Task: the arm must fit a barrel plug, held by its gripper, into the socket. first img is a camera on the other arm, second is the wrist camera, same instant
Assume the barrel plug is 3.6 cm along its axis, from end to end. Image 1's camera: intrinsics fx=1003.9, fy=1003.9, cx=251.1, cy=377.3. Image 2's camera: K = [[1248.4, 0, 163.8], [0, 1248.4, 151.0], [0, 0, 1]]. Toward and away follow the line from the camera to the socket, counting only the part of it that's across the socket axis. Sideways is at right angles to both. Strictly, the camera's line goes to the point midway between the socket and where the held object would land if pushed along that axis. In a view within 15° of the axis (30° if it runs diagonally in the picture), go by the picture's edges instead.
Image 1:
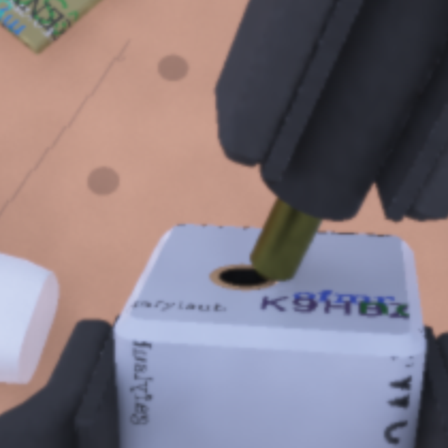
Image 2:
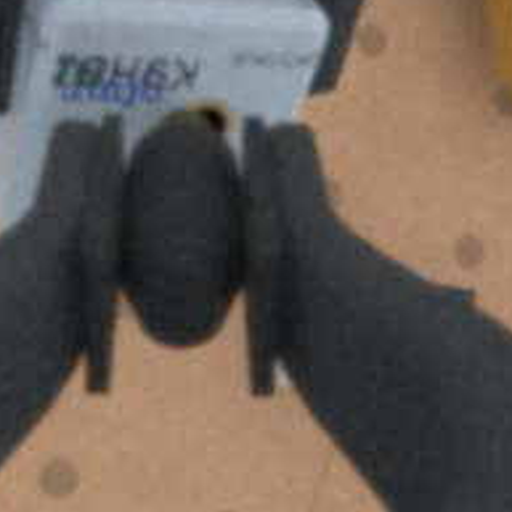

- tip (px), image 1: (269, 270)
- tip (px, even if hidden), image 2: (183, 128)
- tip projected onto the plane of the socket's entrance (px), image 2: (179, 121)
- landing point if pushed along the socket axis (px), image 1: (269, 281)
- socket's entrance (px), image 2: (201, 128)
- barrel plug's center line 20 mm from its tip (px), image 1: (346, 112)
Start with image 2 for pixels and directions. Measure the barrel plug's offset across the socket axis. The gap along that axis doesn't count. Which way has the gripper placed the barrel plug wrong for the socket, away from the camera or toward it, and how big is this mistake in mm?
Toward the camera, 2.4 mm.
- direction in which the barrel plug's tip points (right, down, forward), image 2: [0.02, -0.42, 0.91]
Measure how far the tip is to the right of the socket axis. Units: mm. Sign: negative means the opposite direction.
-1.8
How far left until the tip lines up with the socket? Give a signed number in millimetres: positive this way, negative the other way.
-1.8
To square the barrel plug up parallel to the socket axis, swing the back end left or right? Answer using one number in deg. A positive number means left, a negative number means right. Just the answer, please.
-11
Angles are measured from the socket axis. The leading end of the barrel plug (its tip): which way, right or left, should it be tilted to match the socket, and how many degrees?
Left, 11°
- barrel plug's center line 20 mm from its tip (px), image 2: (182, 215)
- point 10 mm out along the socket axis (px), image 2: (233, 185)
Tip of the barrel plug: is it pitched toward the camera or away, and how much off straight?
Away, 21°
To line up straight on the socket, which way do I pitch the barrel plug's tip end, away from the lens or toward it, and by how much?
Toward the lens, 21°
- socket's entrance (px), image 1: (244, 277)
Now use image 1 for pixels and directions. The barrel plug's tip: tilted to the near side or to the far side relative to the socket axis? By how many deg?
12° to the far side
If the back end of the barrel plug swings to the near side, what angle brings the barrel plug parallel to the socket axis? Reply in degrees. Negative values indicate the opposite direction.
-12
